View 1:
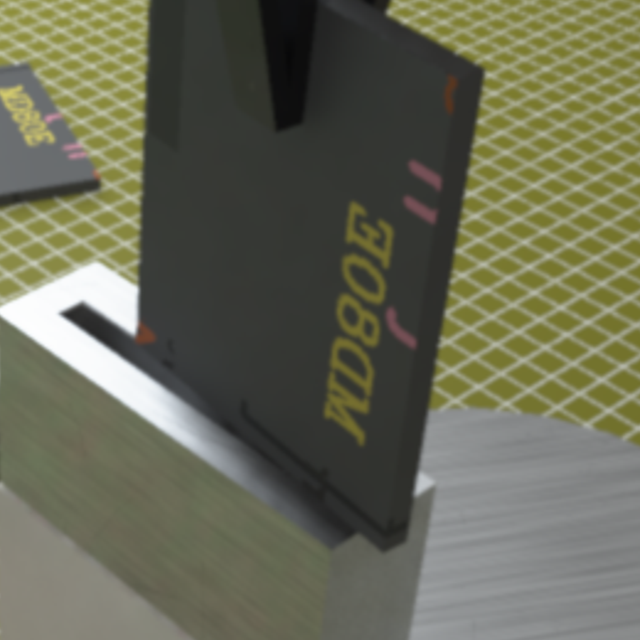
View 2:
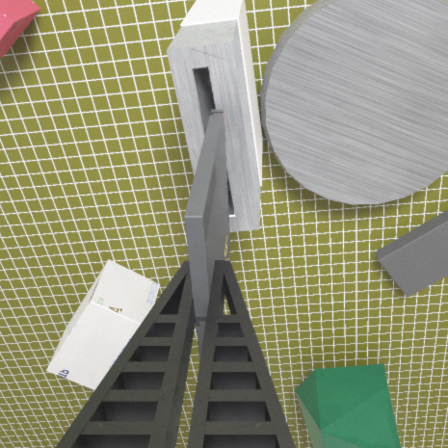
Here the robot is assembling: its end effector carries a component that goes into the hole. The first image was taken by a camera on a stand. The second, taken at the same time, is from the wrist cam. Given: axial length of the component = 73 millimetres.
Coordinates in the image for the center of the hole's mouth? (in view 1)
[195, 392]
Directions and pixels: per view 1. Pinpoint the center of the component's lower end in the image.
[261, 435]
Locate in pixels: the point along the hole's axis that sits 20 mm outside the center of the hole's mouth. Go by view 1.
[202, 285]
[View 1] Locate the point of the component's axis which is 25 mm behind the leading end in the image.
[274, 298]
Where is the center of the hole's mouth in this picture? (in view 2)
[215, 148]
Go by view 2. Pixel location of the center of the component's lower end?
[221, 182]
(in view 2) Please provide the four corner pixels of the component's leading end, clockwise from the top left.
[211, 108], [223, 108], [230, 243], [219, 243]
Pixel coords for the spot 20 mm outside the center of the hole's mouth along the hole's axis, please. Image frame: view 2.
[210, 173]
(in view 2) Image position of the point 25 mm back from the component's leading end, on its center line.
[216, 215]
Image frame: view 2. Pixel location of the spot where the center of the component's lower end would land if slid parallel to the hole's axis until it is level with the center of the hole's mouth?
[221, 181]
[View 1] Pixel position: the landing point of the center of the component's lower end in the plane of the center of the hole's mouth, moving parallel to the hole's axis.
[261, 436]
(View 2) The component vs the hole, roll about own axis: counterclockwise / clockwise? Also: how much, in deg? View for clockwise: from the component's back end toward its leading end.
clockwise, 7°
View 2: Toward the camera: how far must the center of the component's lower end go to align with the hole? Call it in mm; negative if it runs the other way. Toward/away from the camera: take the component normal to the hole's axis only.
+13.0
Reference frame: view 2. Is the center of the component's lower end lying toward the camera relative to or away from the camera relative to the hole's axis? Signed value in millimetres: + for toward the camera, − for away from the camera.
-13.0
